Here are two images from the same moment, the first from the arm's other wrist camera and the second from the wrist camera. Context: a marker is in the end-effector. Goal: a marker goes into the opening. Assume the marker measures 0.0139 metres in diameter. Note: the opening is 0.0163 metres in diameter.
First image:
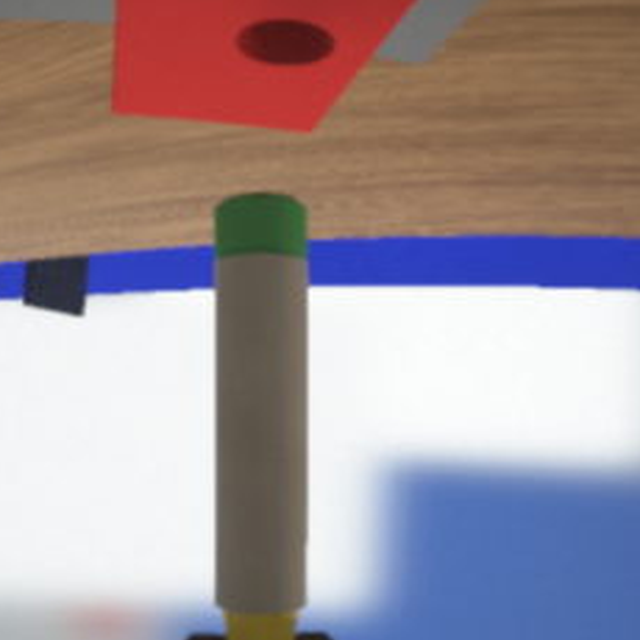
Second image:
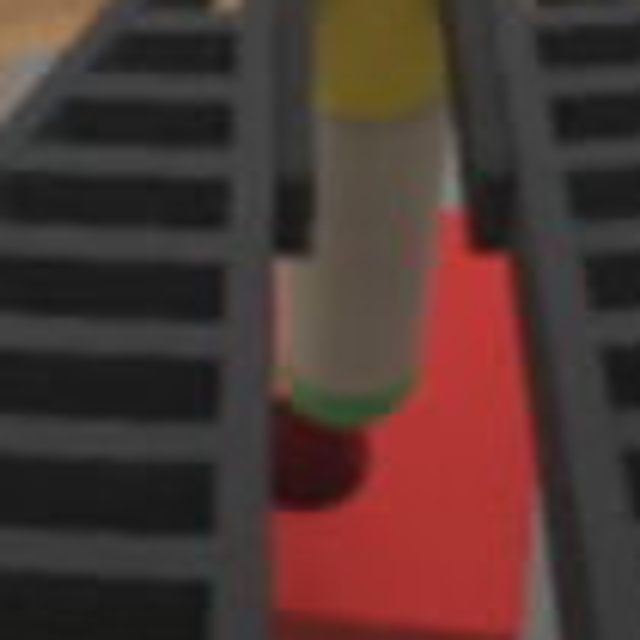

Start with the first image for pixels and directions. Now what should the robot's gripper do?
Tilt the marker's back end 3° left, pivoting on its leading end. Move the marker 3.0 mm right and 1.9 mm farther from the camera. Then push it straight in.
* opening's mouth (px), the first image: (285, 43)
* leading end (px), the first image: (260, 203)
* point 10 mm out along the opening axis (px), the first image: (283, 97)
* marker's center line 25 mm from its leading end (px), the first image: (261, 369)
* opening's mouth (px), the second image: (303, 452)
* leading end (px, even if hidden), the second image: (348, 372)
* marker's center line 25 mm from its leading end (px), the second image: (355, 265)
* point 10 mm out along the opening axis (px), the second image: (308, 422)
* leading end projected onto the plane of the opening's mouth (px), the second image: (329, 465)
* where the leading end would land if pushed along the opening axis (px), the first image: (266, 37)
